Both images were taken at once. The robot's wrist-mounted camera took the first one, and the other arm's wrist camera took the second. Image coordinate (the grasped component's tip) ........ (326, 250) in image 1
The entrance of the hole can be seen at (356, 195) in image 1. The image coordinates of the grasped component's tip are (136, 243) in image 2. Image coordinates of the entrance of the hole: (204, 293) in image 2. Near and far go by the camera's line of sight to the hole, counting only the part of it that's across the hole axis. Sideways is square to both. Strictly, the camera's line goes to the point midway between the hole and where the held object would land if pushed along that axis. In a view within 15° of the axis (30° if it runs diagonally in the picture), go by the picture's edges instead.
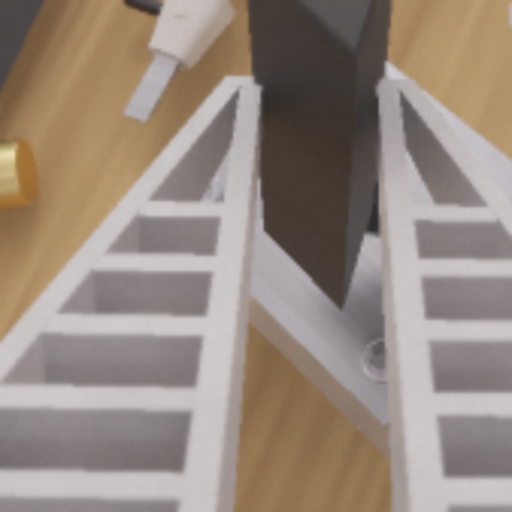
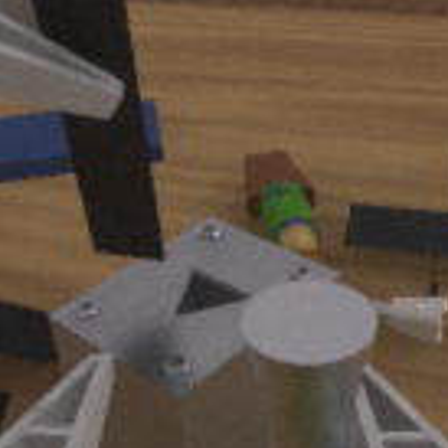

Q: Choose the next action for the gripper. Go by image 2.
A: Swing the grasped component's back end 12 degrees further from the camera, pivoting on its tip. Twist it 31 degrees anticlockwise, as seen from its back end. Shift the grasped component 12 mm to the right and 3 mm nearer to the camera. Then slide it straight in.
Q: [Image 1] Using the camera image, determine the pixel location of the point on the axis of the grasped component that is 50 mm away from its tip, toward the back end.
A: (331, 52)
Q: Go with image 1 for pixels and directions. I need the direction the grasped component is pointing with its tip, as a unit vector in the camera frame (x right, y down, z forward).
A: [0.00, 0.52, 0.86]
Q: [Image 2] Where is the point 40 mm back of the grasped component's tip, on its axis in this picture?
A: (101, 58)
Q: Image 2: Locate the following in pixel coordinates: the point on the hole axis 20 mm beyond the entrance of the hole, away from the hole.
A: (194, 205)
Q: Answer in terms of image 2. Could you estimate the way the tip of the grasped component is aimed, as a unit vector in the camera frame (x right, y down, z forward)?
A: [0.06, 0.65, 0.76]
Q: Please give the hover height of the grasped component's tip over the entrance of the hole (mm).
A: 12 mm
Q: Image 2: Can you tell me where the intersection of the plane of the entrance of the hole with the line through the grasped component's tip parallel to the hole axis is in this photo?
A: (144, 292)
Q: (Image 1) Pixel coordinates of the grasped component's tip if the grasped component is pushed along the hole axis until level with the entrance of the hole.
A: (343, 281)
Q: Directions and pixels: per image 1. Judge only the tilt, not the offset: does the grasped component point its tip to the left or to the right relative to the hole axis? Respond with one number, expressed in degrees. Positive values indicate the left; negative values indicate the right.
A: +11
